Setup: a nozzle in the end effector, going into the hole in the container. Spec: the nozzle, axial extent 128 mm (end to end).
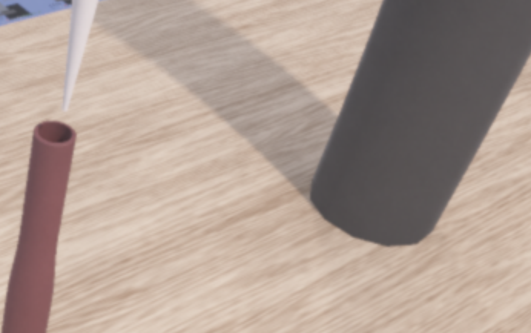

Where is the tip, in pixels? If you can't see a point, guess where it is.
(64, 109)
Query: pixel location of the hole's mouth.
(55, 132)
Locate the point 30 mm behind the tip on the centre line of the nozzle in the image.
(79, 32)
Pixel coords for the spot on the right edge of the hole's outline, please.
(72, 135)
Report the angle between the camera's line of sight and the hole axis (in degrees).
54°
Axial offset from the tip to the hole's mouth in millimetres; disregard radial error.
14 mm
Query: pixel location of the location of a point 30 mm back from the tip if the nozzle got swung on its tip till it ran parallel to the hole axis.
(76, 34)
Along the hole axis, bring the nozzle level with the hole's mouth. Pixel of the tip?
(59, 141)
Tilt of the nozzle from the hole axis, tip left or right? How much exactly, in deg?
Left, 1°
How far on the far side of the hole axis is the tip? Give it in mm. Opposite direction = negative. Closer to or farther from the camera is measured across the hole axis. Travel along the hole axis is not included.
-5
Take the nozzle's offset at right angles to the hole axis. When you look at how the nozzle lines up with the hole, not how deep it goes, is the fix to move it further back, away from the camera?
Yes
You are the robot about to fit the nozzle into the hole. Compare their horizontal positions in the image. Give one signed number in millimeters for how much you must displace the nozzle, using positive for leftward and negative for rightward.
+2 mm
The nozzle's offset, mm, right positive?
2 mm
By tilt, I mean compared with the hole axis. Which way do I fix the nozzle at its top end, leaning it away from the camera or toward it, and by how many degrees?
Toward the camera, 3°
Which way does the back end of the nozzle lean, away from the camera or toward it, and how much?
Away from the camera, 3 degrees.
